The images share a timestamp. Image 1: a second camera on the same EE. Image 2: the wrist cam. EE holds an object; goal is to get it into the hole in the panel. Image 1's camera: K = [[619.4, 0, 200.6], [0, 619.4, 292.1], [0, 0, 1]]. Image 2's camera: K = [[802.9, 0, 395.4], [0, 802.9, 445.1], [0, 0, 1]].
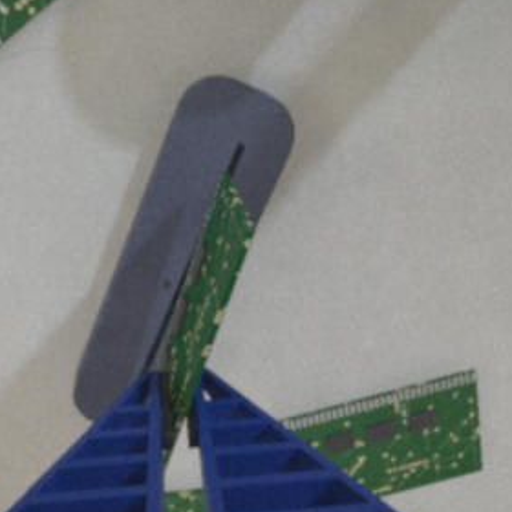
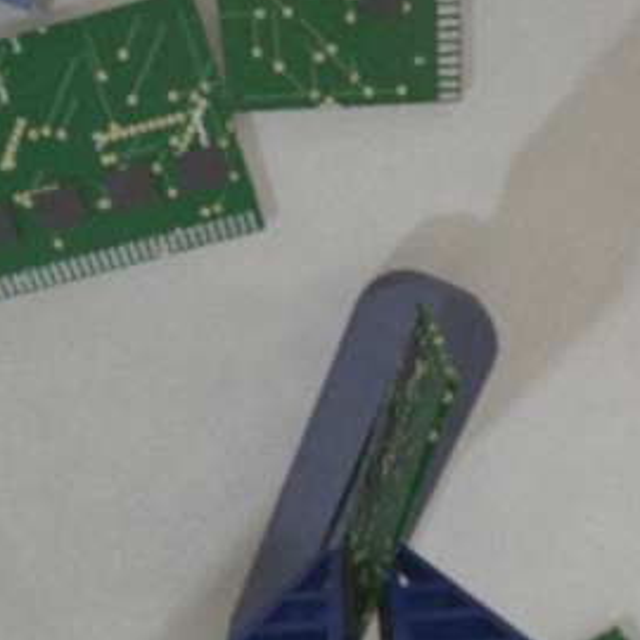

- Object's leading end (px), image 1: (173, 322)
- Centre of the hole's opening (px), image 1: (180, 288)
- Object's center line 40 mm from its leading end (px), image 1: (180, 412)
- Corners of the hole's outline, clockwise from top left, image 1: (236, 148), (243, 151), (133, 407), (126, 405)
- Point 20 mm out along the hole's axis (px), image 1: (186, 321)
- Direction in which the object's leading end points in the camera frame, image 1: [-0.08, -0.41, 0.91]
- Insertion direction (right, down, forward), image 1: [-0.10, -0.41, 0.91]
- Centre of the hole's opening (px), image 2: (345, 498)
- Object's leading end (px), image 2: (356, 494)
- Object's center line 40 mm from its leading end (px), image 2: (364, 613)
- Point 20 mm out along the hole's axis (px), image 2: (344, 547)
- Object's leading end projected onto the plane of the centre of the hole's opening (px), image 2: (356, 475)
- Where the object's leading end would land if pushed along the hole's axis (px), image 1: (171, 307)
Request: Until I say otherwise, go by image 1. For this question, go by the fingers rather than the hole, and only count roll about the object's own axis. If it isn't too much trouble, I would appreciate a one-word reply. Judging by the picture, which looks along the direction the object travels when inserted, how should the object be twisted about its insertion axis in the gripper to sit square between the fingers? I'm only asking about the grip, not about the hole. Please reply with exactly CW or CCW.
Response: CCW
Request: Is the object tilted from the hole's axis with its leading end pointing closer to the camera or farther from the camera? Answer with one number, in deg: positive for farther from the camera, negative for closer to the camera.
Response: 0
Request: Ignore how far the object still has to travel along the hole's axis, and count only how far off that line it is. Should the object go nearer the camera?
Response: Yes
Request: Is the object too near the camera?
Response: No
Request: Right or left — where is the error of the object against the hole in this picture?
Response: Left
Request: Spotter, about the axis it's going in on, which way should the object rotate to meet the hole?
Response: Clockwise
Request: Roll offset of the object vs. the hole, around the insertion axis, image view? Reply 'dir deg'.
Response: ccw 4
